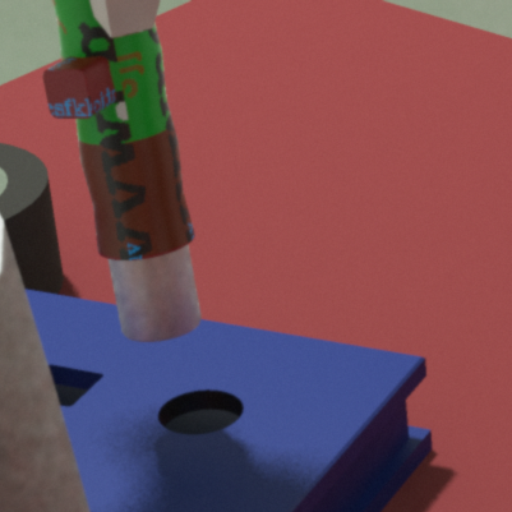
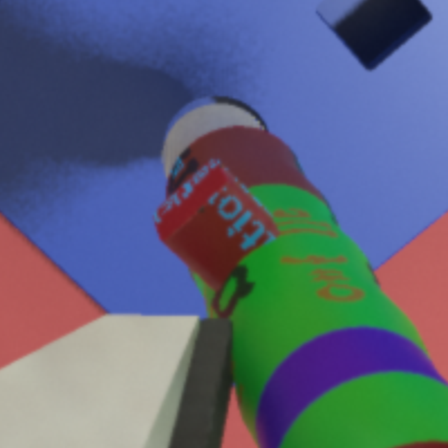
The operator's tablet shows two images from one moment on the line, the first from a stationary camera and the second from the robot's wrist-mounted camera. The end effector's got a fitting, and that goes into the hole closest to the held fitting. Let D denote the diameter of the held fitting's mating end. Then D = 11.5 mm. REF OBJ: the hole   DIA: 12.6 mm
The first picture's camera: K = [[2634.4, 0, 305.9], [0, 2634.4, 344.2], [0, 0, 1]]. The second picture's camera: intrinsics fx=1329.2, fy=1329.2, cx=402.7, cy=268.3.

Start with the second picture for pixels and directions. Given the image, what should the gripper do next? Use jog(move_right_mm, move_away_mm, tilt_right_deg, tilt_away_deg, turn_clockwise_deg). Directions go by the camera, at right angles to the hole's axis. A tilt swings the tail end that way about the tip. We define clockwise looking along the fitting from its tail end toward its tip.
jog(0.2, 4.1, -8, 1, 0)
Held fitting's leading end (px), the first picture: (162, 327)
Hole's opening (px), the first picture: (200, 411)
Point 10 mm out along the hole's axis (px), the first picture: (193, 352)
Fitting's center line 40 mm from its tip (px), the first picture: (112, 57)
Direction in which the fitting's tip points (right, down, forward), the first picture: [0.15, 0.92, 0.37]
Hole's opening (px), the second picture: (218, 147)
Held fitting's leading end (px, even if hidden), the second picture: (216, 154)
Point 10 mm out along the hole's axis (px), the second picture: (218, 174)
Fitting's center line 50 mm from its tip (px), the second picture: (321, 358)
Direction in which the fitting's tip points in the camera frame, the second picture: [-0.28, -0.37, 0.88]
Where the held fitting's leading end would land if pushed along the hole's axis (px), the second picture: (215, 113)
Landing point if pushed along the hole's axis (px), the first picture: (174, 420)

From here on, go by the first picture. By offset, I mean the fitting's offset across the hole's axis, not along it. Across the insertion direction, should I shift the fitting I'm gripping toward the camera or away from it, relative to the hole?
I should shift it away from the camera.

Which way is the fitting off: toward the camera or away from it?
Toward the camera, 1.4 mm.
